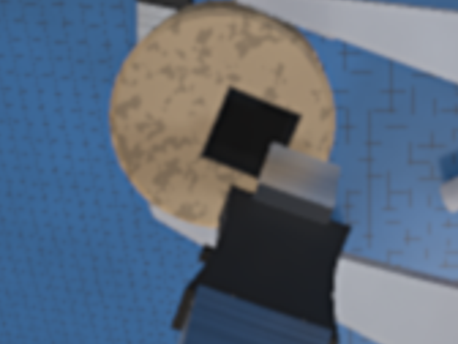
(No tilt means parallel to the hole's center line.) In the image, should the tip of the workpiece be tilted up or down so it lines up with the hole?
down
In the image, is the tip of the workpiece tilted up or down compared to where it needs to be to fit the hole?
up
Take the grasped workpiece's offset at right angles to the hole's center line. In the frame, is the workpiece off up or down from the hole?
down
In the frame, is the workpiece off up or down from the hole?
down
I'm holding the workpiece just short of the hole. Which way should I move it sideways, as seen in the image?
Left.
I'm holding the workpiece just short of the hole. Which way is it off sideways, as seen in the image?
Right.
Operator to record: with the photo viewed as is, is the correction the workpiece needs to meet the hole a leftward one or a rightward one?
Leftward
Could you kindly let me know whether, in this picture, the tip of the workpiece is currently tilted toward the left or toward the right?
The tip is tilted toward the right.
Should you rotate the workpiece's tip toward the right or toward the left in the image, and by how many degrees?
Toward the left, 7°
